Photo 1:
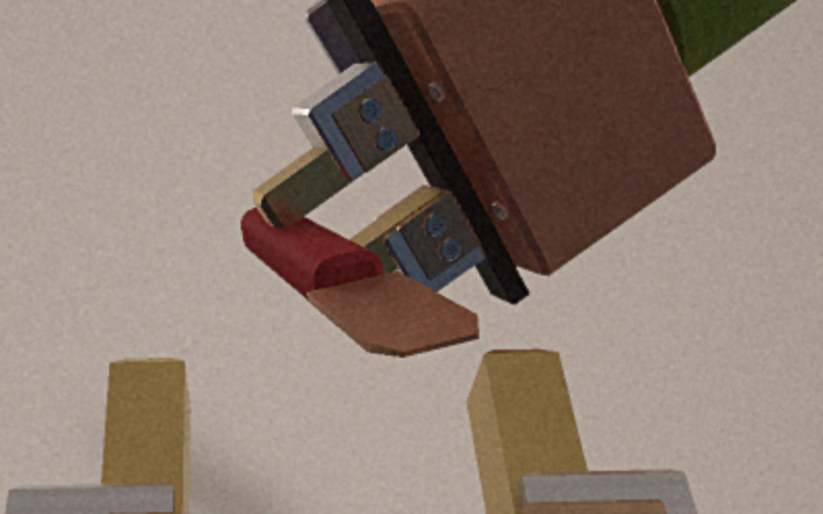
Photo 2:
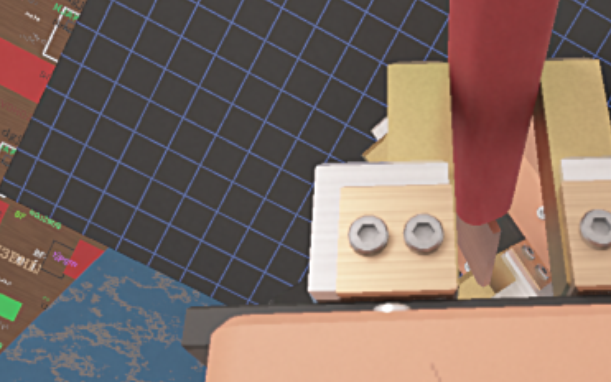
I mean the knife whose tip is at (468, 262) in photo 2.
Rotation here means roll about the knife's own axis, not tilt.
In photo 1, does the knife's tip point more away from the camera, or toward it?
toward
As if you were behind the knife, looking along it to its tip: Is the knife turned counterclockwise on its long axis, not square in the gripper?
yes
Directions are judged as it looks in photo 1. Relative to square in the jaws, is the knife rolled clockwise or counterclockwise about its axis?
clockwise
